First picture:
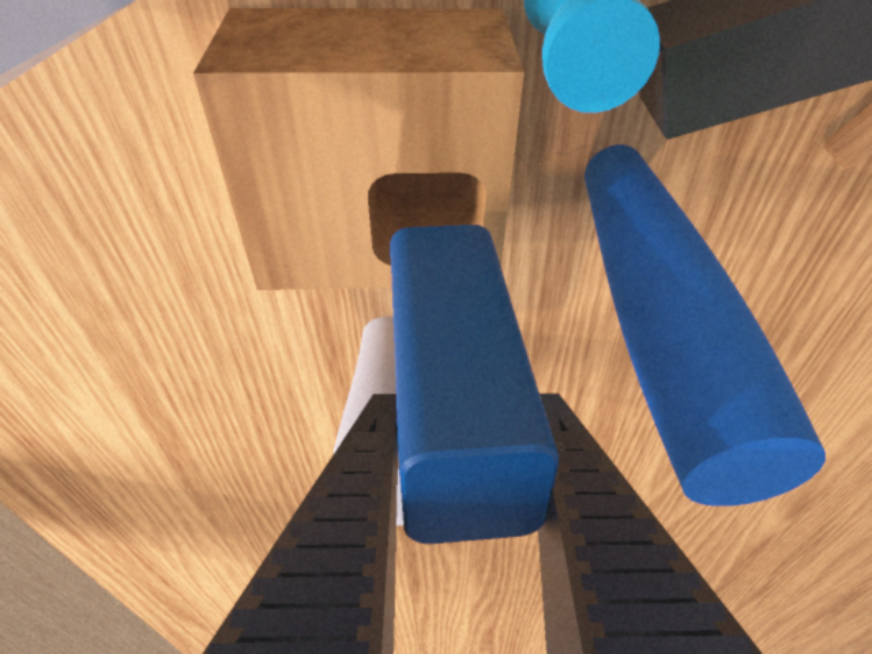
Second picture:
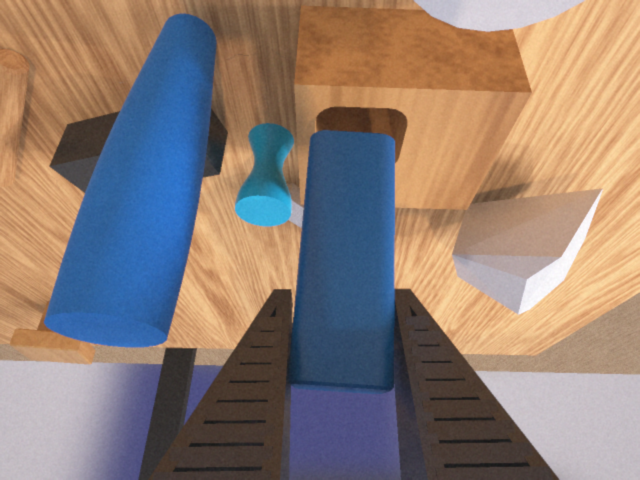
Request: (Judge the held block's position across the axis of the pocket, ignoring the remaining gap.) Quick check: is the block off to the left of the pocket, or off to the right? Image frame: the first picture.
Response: It's off to the right.
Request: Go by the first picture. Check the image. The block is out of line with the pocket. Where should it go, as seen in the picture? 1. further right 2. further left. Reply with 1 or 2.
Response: 2
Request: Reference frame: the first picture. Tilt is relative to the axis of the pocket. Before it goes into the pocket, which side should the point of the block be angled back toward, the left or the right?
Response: It should be angled back toward the right.
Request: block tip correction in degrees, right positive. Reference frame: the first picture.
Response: 2.6
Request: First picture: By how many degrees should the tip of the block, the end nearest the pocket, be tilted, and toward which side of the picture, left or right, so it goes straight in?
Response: 2.6° to the right
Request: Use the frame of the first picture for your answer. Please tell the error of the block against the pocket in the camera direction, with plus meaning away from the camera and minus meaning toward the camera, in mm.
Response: +5.6 mm
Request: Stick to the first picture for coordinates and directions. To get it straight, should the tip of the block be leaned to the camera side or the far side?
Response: Lean it 7.5° to the camera side.
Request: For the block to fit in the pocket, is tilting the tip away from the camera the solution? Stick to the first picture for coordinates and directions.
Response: No
